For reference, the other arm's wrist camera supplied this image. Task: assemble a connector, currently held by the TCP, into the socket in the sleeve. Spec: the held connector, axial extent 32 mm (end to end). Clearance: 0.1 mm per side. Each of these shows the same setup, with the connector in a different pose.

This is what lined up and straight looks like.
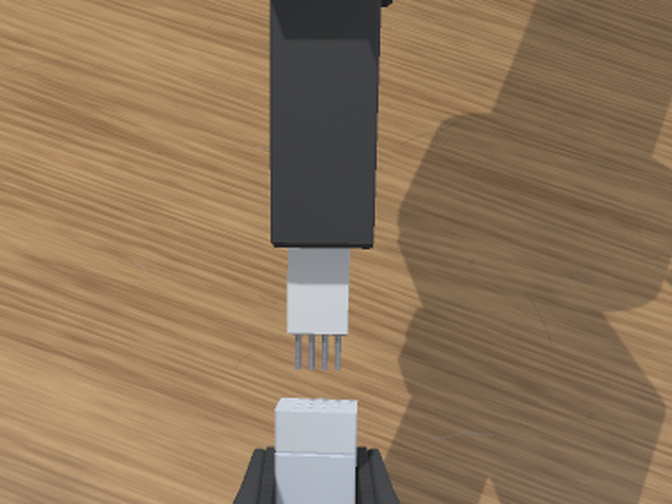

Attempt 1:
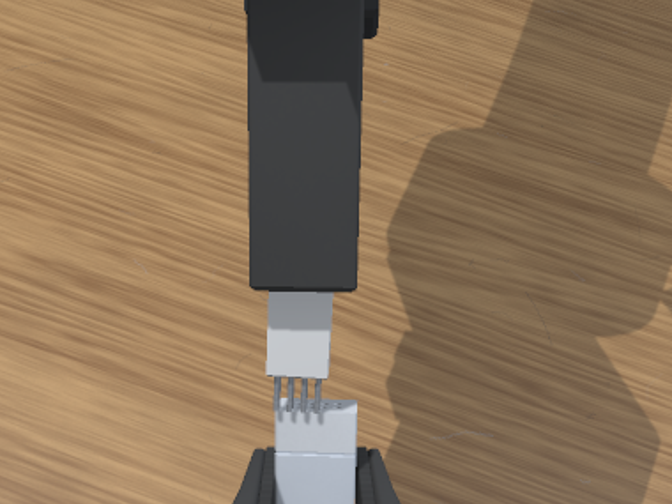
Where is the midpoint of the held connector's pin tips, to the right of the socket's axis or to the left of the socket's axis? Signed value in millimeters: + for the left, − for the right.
4
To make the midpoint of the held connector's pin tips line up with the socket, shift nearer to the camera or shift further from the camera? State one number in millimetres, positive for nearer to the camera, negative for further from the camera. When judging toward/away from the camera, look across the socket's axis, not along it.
-5
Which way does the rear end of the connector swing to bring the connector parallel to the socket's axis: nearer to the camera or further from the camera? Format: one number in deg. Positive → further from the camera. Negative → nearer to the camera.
1
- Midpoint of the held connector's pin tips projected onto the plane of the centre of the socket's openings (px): (296, 411)
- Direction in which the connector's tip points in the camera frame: [-0.05, 0.97, 0.25]

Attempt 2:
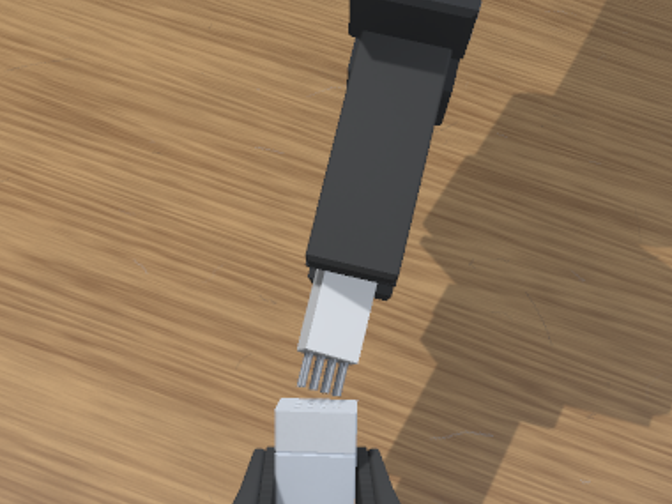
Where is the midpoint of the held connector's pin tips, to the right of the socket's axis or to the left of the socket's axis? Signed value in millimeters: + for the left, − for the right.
0
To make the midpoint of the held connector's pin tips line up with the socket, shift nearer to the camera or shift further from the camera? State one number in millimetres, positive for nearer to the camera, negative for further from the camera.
3
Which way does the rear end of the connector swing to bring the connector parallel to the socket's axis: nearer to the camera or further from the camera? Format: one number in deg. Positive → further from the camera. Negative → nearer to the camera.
-17
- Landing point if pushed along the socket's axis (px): (318, 402)
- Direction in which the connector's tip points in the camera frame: [-0.24, 0.97, -0.07]

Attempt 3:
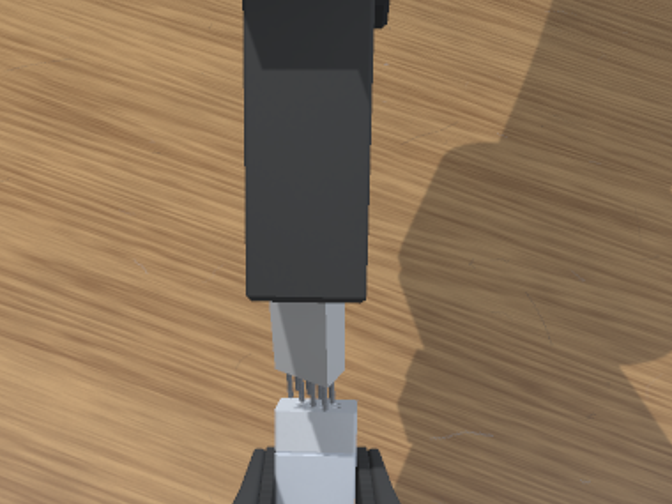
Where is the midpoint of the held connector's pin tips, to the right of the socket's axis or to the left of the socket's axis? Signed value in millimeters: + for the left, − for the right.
1
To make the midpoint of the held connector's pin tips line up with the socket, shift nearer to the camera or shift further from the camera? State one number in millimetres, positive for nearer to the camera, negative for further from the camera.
-4
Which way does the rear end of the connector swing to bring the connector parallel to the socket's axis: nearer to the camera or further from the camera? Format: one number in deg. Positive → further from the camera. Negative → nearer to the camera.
27
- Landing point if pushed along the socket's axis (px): (311, 411)
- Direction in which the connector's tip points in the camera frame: [0.03, 0.77, 0.64]

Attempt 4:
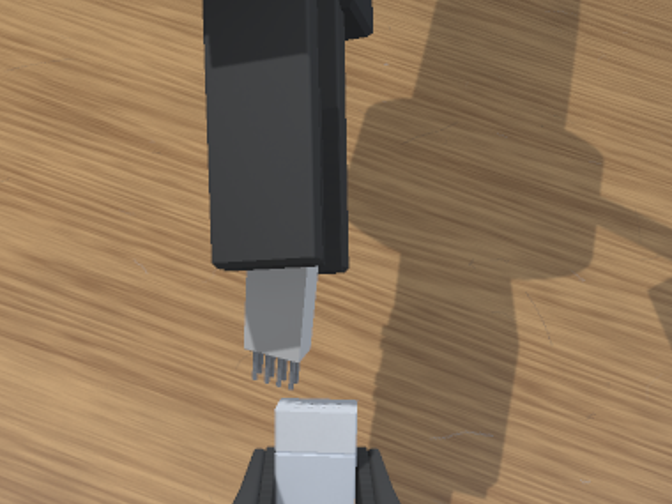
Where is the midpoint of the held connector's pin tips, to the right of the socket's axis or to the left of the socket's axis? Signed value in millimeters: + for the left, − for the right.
8
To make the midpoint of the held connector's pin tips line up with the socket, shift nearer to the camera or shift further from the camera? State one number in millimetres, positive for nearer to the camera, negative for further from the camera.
1
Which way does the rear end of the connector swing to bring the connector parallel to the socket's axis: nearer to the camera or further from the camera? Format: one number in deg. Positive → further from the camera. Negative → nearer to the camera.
19
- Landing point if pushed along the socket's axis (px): (275, 404)
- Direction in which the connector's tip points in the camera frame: [-0.09, 0.84, 0.53]

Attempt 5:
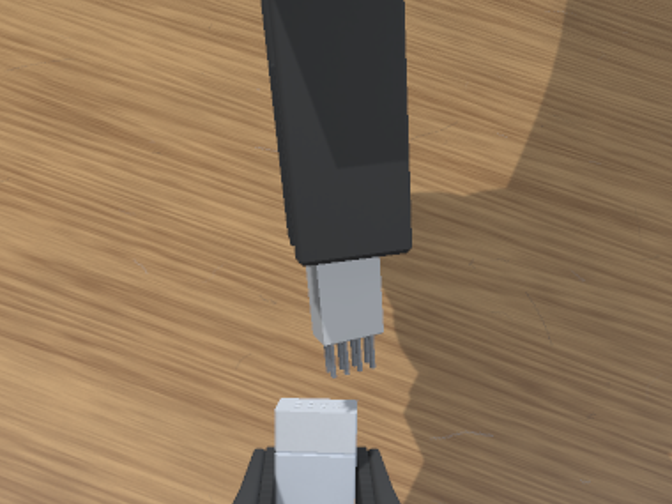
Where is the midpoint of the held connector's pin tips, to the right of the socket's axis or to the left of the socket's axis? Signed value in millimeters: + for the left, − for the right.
-6
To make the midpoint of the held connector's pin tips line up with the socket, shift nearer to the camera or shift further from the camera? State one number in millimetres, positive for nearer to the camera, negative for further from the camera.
-7
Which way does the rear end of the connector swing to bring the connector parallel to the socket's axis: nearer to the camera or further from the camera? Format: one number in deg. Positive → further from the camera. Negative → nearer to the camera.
14
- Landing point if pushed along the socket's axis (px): (349, 415)
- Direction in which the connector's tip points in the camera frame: [0.10, 0.89, 0.46]

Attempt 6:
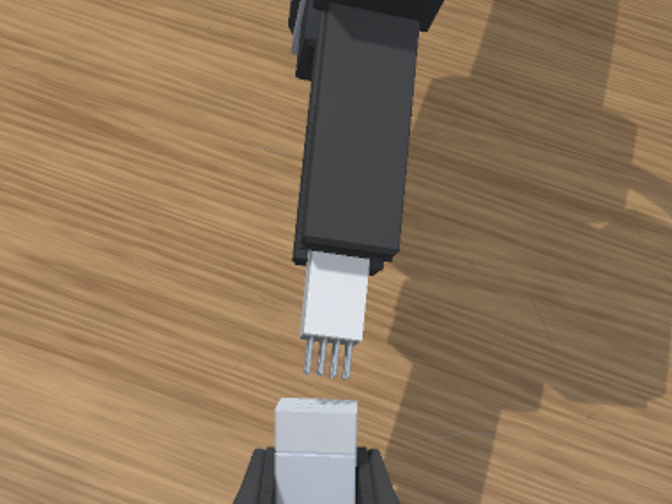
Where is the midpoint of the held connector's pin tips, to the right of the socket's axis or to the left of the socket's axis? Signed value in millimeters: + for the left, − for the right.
-2
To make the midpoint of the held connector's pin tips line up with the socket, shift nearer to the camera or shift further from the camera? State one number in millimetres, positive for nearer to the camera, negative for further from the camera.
-2
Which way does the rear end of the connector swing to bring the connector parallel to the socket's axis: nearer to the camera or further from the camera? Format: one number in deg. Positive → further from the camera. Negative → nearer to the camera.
-19
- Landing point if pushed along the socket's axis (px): (325, 408)
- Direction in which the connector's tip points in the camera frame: [-0.10, 0.99, -0.10]

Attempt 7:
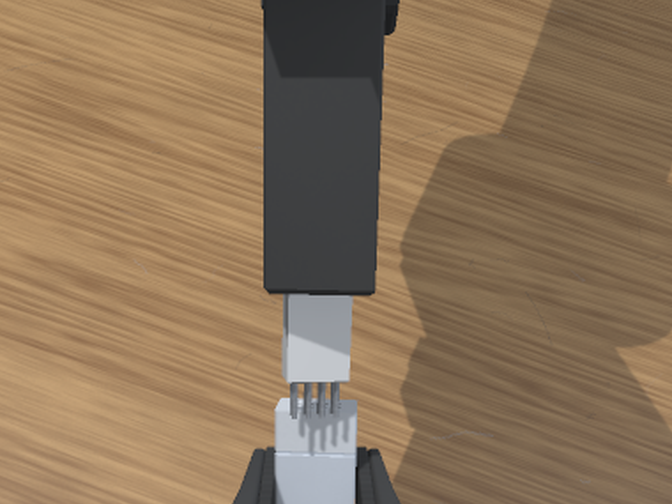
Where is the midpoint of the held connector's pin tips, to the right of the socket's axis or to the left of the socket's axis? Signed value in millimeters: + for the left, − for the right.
1
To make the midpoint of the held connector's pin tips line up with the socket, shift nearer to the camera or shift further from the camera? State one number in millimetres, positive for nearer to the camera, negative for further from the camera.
-9
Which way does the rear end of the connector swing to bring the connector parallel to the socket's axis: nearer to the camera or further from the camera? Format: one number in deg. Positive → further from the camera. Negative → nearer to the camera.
1
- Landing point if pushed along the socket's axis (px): (313, 417)
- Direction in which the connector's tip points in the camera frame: [-0.03, 0.97, 0.25]
